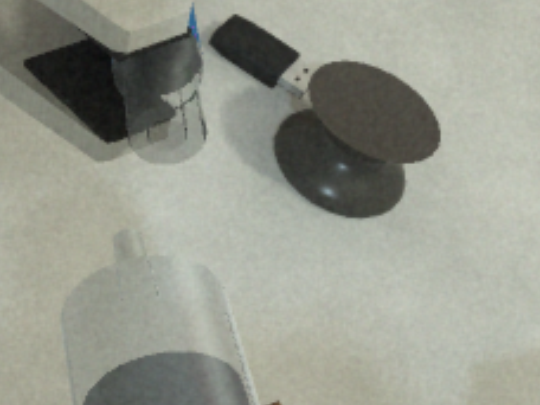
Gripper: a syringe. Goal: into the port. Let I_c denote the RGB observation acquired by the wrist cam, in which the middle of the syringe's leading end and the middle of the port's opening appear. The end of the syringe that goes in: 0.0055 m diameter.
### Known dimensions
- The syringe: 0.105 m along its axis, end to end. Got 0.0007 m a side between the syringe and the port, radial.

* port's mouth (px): (167, 135)
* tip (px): (127, 238)
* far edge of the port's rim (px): (168, 150)
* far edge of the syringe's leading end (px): (128, 248)
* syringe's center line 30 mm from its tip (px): (163, 401)
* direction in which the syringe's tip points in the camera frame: [-0.10, -0.66, 0.74]
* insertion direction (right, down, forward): [0.00, -0.66, 0.75]
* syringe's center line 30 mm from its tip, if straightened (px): (141, 401)
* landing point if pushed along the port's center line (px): (117, 128)
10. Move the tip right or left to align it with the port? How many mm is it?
right, 8.2 mm
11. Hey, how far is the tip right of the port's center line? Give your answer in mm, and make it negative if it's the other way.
-8.2
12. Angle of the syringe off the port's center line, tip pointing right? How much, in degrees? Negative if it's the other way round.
-5.4
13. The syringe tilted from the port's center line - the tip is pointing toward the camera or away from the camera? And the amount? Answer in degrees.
toward, 1.2°
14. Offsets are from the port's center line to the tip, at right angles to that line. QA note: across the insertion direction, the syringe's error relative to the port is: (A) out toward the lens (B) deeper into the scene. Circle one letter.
A
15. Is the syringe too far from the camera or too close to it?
Too close to the camera, by 2.7 mm.
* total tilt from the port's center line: 5.5°
